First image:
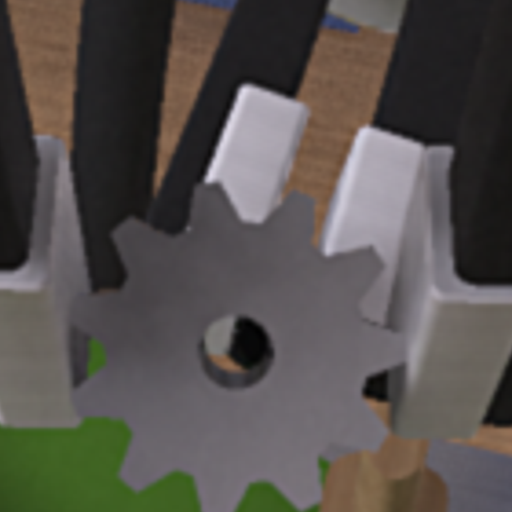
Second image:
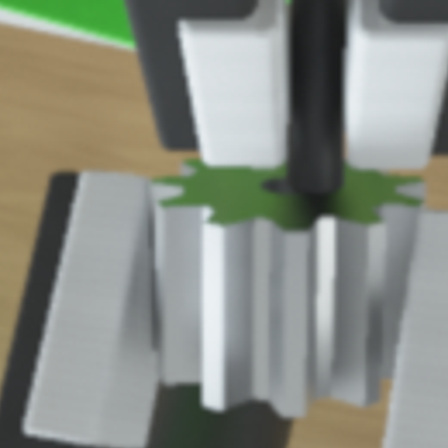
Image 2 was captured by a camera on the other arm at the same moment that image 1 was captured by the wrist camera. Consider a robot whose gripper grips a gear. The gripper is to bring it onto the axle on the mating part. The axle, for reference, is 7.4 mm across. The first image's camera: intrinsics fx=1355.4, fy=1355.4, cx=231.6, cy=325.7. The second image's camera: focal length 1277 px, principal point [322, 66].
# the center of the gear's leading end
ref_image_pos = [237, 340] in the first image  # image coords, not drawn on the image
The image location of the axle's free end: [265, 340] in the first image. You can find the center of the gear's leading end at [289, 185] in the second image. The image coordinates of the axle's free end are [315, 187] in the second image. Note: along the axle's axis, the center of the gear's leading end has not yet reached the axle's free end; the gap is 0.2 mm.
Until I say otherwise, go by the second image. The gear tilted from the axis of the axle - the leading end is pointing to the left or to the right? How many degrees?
0 degrees
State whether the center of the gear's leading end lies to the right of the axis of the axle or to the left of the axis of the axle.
Left
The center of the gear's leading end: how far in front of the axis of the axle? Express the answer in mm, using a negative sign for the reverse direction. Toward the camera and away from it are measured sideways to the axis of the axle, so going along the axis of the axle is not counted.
-1
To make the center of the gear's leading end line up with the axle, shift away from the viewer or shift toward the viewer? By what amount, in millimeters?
1 mm toward
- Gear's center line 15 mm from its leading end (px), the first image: [236, 347]
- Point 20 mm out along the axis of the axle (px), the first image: [269, 351]
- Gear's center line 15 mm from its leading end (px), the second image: [288, 295]
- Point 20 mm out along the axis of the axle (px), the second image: [312, 333]
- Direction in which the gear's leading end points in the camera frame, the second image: [0.02, -0.98, -0.21]
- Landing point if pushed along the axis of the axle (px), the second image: [289, 184]
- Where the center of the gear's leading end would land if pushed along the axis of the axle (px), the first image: [237, 340]
